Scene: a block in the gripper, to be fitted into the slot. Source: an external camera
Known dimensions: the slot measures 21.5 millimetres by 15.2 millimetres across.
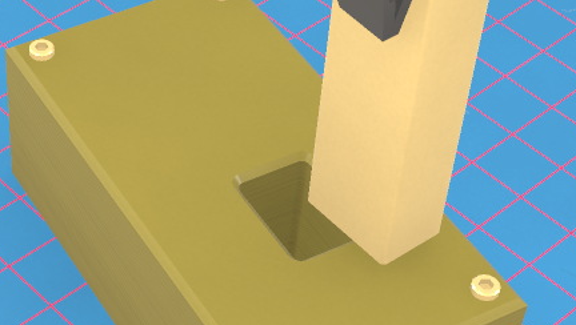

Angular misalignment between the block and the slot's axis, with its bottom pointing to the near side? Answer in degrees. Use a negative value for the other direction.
1
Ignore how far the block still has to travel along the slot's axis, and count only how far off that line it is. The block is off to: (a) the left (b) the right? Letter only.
b
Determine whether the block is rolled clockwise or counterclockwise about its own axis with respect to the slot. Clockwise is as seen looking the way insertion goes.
counterclockwise
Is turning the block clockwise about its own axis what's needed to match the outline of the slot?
yes
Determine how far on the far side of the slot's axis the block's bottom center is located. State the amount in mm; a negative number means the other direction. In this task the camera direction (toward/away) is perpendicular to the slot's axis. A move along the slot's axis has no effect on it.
-2
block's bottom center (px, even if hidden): [372, 218]
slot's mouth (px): [302, 204]
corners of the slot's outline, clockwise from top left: [235, 180], [305, 154], [369, 229], [298, 258]
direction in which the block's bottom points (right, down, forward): [-0.01, 0.68, 0.73]
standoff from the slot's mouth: 2 mm
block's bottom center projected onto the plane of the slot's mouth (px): [371, 224]
